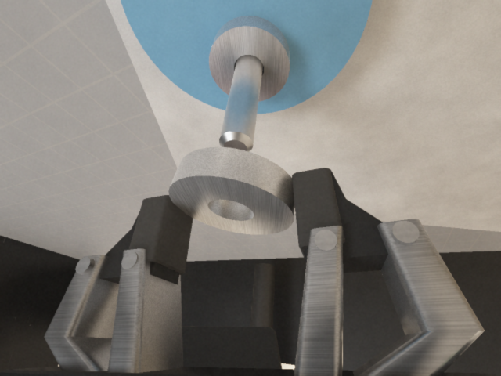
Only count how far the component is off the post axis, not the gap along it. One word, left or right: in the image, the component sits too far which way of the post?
right
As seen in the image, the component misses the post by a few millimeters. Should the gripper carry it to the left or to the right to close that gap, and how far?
To the left, 2.7 mm
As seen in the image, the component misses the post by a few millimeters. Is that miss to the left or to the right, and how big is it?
To the right, 2.7 mm
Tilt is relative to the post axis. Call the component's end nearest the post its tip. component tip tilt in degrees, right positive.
5.4
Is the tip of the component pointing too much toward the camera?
Yes
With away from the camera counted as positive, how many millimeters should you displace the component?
2.9 mm
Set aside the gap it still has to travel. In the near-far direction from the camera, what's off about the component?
It's too near the camera.
